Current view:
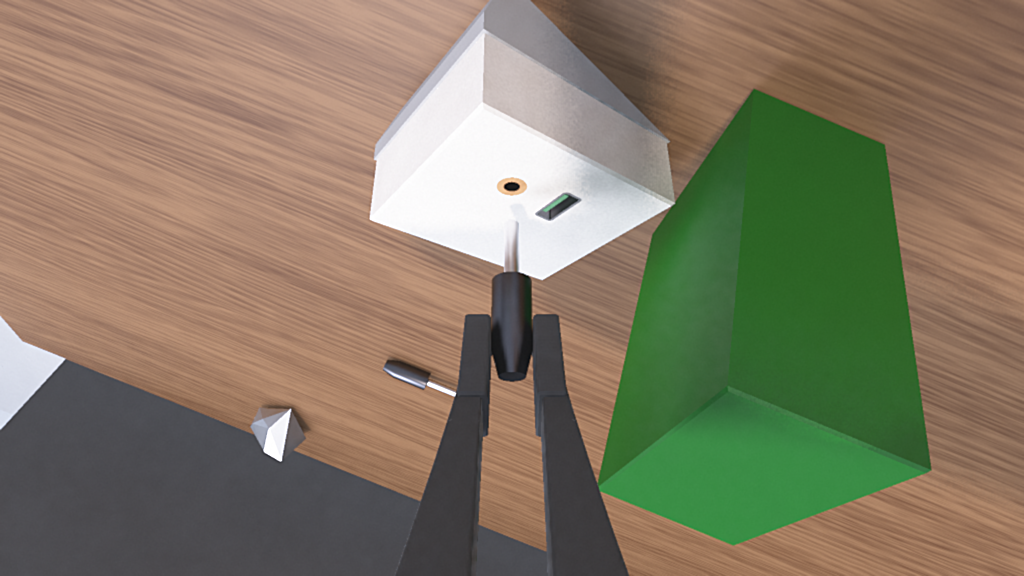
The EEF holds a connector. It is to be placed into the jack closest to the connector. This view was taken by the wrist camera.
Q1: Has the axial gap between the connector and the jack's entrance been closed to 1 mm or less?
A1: no
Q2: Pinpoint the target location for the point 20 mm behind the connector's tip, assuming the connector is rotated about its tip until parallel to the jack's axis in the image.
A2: (511, 290)
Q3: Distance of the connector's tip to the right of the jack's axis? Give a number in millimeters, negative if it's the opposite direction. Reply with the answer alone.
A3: -0.1
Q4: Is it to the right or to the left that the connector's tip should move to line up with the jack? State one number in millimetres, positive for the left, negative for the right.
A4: -0.1
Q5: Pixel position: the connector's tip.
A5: (511, 222)
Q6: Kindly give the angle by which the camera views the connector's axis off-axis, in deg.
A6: 55
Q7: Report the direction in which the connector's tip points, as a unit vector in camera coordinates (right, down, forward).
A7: [0.00, -0.88, 0.48]
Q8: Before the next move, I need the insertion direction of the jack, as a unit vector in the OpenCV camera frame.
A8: [0.00, -0.90, 0.43]
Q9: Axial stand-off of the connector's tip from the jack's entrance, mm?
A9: 9.0 mm
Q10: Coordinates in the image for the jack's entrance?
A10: (511, 186)
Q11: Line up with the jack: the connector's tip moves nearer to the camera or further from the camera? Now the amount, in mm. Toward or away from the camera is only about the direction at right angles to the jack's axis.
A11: 3.4 mm nearer
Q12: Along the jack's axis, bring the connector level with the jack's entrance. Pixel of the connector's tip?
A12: (511, 194)
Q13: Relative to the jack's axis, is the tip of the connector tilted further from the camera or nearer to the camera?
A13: further
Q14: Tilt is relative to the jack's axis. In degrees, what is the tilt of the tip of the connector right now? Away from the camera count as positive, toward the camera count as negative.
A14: +3°
